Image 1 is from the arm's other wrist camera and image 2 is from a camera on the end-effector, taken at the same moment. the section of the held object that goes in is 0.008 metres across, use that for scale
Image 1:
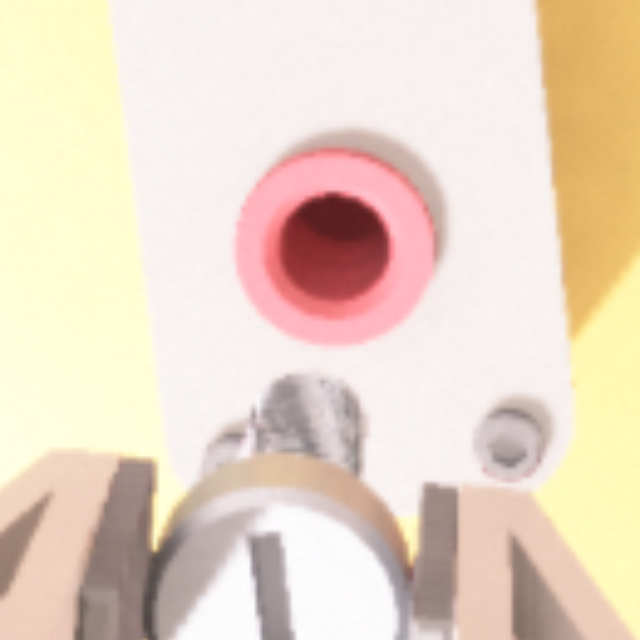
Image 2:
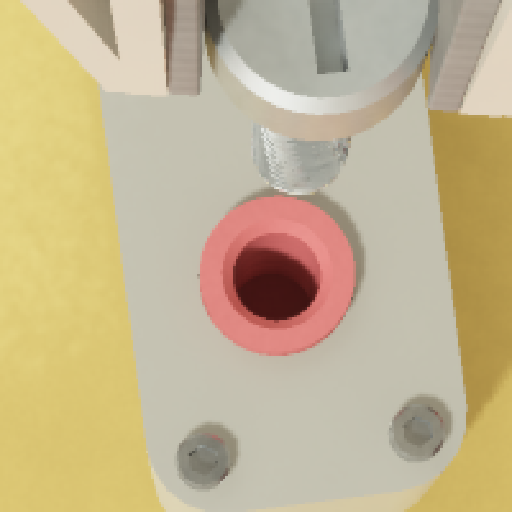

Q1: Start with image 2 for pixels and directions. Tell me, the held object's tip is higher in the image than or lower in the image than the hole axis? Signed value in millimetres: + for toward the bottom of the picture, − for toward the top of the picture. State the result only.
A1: -0.2
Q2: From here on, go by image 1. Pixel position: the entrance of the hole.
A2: (334, 251)
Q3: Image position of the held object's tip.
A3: (308, 425)
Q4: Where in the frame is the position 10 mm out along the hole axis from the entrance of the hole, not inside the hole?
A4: (327, 290)
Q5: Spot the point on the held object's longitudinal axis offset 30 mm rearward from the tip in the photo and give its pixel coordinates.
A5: (277, 607)
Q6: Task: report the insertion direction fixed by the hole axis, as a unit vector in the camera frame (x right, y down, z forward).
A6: [0.02, -0.21, 0.98]
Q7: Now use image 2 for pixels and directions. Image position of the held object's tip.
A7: (299, 148)
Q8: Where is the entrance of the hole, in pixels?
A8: (277, 273)
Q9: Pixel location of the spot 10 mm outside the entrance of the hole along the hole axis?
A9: (280, 247)
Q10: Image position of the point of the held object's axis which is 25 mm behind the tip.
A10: (316, 31)
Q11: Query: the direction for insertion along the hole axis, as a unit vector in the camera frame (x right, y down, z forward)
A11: [-0.01, 0.01, 1.00]
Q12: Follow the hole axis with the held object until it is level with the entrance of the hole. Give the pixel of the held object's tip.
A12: (280, 272)
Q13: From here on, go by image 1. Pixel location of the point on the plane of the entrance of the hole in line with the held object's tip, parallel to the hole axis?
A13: (338, 249)
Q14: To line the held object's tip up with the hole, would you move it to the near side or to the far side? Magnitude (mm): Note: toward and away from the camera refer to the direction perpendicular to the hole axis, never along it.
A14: far side, 0.2 mm
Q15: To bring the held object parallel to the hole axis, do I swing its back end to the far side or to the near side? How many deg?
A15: 0°
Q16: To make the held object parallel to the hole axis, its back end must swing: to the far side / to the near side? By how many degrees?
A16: 0°
